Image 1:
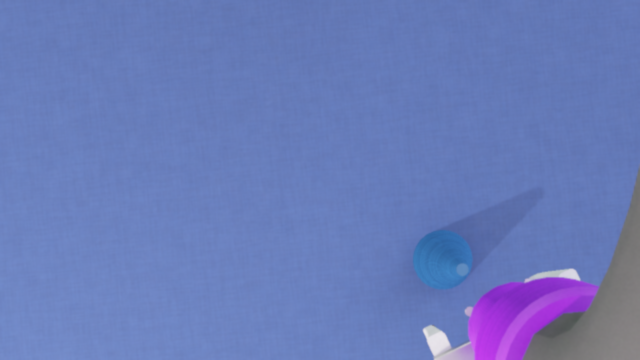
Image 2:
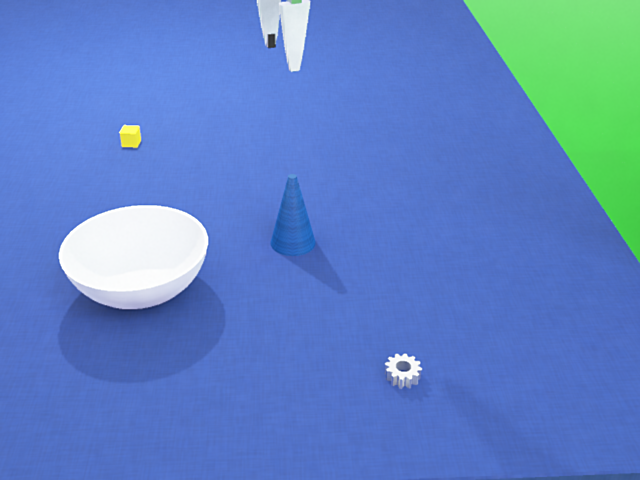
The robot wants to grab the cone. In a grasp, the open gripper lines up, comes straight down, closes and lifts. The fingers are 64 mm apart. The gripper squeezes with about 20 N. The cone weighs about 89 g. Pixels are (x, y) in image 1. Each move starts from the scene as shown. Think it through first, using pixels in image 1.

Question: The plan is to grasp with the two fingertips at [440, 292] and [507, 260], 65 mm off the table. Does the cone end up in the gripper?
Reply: Way in: clear.
The fingers overlap it by 8 mm from their tips.
They only catch its edge, so the first finger pushes it aside.
Answer: No.

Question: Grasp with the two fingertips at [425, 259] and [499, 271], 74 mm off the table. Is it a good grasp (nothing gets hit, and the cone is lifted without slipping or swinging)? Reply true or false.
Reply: Way in: clear.
The fingers overlap it by 23 mm from their tips.
Width at the pads: 21 mm
Once gripped, the pads press on it about 15° from head-on.
Weight: about 89 g
Center of mass: [448, 262], 2 mm horizontally from the middle of where it's gripped
The pads can hold that.
Answer: true

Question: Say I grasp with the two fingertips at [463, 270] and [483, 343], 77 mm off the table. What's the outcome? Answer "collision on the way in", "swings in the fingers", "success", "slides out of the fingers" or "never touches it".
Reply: Way in: a finger hits the cone at [468, 270].
Answer: collision on the way in
